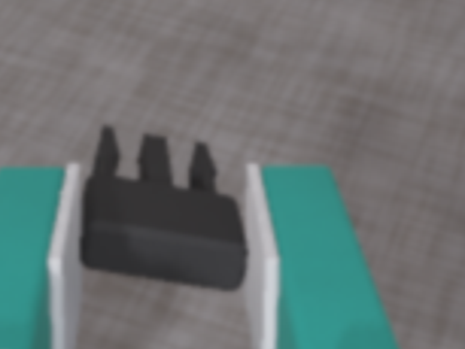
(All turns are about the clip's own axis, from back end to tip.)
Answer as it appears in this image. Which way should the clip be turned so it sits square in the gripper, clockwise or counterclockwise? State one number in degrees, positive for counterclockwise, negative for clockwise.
13
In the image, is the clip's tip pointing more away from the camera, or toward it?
away
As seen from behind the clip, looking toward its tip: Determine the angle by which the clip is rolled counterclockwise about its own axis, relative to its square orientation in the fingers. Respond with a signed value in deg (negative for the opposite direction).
-13
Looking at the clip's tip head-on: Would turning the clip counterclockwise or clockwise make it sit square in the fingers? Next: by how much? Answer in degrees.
13° clockwise
